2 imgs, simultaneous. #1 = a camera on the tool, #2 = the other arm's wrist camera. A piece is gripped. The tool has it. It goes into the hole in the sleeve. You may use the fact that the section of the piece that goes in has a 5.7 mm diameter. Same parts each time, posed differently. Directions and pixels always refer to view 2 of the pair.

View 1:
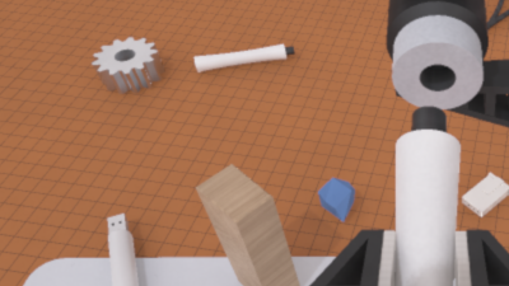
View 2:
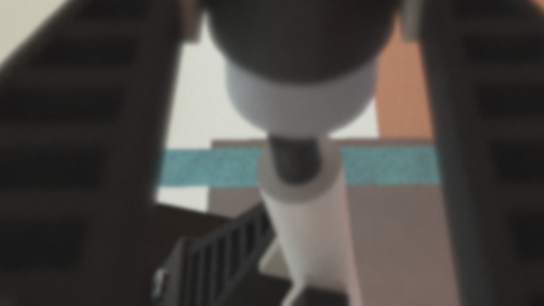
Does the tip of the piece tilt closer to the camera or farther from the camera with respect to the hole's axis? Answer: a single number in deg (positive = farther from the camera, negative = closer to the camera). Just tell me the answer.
-1

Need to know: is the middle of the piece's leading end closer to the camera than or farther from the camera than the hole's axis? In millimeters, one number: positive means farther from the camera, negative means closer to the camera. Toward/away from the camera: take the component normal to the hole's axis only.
1.5

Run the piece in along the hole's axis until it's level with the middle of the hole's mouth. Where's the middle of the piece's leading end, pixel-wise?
(290, 65)

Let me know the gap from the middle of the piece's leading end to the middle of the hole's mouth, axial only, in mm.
10.2

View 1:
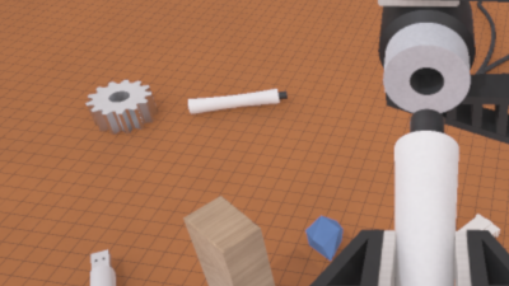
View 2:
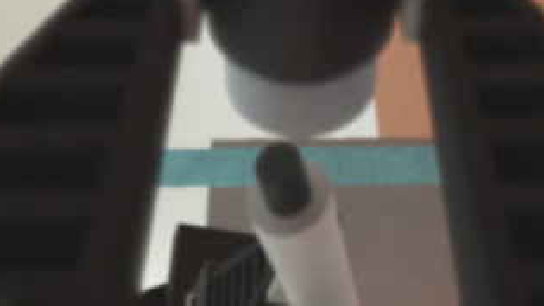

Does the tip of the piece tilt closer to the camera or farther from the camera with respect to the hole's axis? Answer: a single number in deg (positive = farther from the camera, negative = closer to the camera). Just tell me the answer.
0

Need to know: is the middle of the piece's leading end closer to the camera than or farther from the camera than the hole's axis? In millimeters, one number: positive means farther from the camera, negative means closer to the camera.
-0.1

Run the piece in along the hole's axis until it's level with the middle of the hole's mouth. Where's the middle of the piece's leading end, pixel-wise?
(276, 77)

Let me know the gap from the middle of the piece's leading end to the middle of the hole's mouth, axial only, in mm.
13.6

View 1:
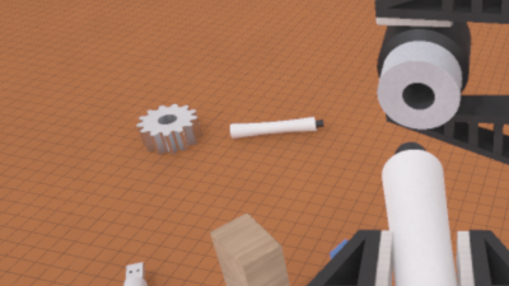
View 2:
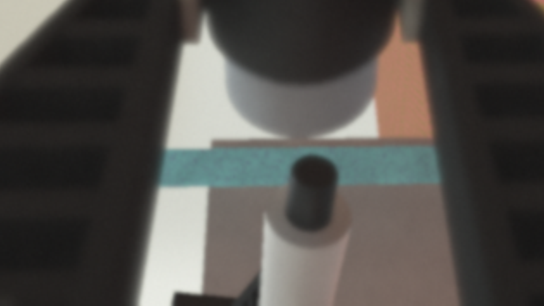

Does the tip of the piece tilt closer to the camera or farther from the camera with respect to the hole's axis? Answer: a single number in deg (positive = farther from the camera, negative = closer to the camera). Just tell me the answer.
11

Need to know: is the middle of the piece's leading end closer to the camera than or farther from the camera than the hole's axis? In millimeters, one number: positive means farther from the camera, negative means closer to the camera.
0.0

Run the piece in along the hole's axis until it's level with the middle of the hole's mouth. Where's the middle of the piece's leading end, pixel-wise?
(316, 75)

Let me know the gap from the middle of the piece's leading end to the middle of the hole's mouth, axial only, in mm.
15.5

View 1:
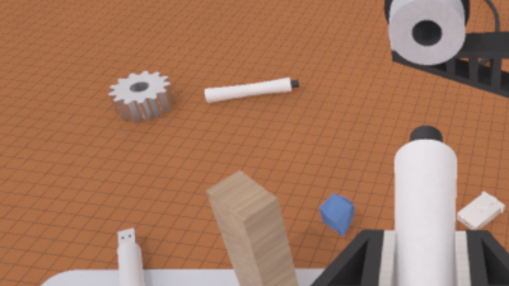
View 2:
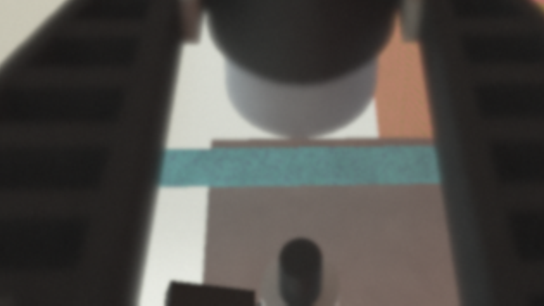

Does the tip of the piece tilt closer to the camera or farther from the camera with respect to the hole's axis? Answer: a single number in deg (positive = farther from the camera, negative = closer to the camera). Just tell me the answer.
0

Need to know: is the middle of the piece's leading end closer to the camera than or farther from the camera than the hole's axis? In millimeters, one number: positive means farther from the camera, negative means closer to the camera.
0.0

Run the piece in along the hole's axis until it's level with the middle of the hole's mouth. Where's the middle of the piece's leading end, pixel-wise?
(301, 75)

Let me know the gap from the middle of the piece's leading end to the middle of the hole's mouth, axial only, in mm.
32.1

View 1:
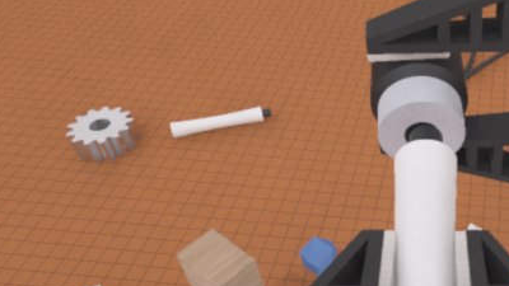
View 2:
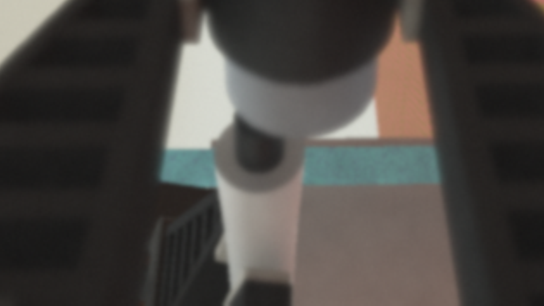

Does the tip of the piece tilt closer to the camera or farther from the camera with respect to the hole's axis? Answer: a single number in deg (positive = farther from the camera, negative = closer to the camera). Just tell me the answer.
-3

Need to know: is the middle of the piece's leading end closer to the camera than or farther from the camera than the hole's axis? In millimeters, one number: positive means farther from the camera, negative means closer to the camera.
-0.5

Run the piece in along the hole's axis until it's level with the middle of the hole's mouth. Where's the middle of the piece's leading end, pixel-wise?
(258, 80)

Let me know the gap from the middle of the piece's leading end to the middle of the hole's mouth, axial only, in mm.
5.4
